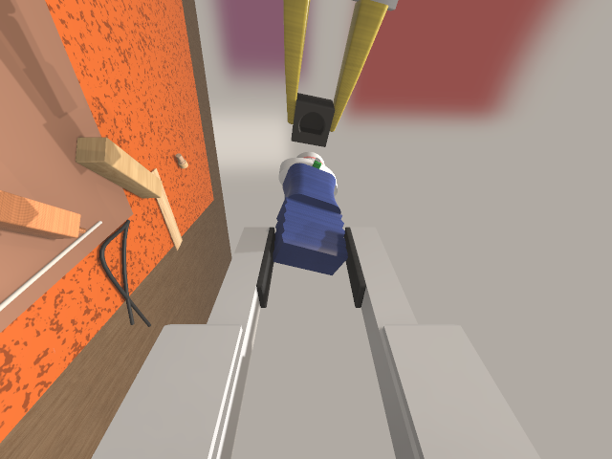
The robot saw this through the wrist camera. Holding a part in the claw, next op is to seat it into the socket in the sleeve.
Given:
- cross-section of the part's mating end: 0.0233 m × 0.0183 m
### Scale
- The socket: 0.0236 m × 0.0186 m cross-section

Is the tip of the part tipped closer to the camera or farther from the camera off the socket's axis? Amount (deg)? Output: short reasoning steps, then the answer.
If it were straight, the part would be seen about 30° from end-on
It's seen about 30° from end-on
Its tail end leans 30 - 30 = 0°
Answer: 0 degrees
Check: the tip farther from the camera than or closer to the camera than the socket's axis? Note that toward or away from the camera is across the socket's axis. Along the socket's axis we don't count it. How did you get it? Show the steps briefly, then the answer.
Tip at [308, 166], socket at [311, 126]
Gap along the axis ≈ 68.4 mm
Pushed straight in, it lands at [308, 128]
Its miss has a component of 2.1 px farther from the camera
Scale that way ≈ 1.09 px/mm
Offset = 2.1 / 1.09 = 1.9 mm
Answer: farther
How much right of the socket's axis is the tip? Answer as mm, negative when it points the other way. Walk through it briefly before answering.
Tip at [308, 166], socket at [311, 126]
Gap along the axis ≈ 68.4 mm
Pushed straight in, it lands at [308, 128]
Its miss has a component of 4.0 px left
Scale that way ≈ 1.06 px/mm
Offset = 4.0 / 1.06 = 3.8 mm
Answer: -3.8
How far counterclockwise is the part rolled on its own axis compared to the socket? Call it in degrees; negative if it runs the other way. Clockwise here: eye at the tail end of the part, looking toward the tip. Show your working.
Across its tip, its midline runs from [294, 160] to [322, 171]
Matched to the socket, that would run from [293, 163] to [323, 168]
So it's rolled about 12° clockwise
Answer: -12
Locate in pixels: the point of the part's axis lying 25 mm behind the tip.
[308, 185]
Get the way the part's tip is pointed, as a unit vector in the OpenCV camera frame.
[0.00, -0.72, 0.70]
